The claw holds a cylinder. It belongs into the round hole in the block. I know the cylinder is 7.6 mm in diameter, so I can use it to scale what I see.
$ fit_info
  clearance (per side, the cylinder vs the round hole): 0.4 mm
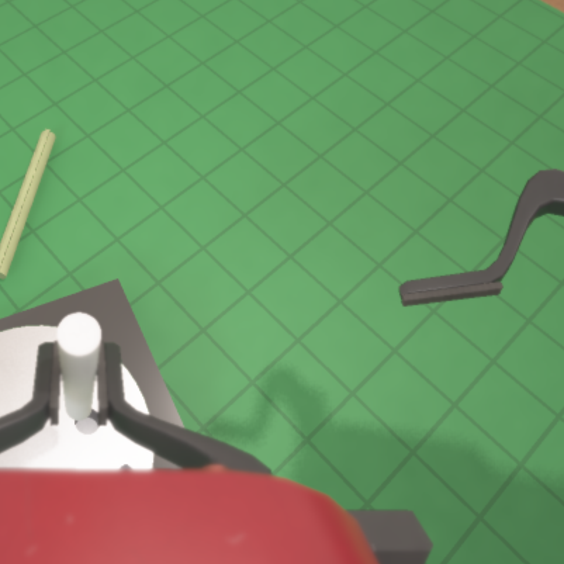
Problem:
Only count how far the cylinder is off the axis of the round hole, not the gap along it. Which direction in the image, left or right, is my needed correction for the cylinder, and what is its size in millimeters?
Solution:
Right, 2.9 mm
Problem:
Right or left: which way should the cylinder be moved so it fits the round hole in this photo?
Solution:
right
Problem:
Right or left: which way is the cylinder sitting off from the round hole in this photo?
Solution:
left
